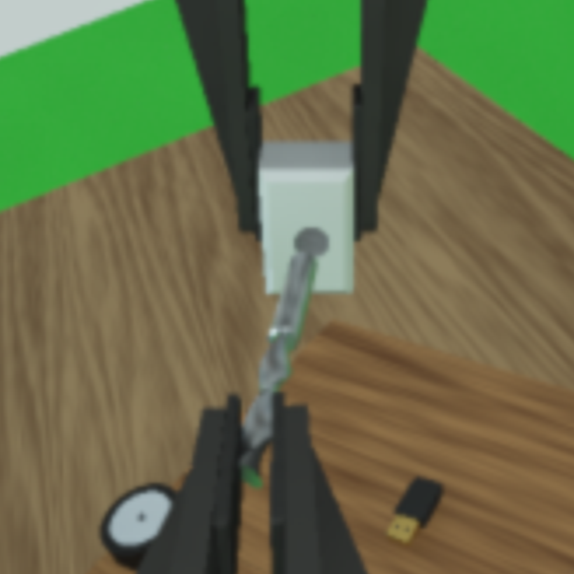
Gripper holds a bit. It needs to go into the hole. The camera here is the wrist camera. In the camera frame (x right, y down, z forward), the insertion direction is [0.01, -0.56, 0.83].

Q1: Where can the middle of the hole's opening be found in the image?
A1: [311, 243]
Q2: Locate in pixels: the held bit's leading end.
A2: [304, 262]
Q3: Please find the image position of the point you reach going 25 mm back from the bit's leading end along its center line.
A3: [285, 335]
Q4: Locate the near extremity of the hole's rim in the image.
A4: [312, 227]
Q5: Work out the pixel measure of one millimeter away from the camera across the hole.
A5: 3.9
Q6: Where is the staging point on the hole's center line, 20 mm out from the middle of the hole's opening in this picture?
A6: [309, 294]
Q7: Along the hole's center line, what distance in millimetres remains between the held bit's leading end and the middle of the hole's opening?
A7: 12.8 mm
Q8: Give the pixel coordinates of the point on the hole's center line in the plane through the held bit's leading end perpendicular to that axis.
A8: [310, 274]
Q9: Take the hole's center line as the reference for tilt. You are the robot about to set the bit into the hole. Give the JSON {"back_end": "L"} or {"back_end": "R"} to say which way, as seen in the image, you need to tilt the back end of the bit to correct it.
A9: {"back_end": "R"}
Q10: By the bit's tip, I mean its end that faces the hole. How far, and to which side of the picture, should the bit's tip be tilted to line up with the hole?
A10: 6° to the left
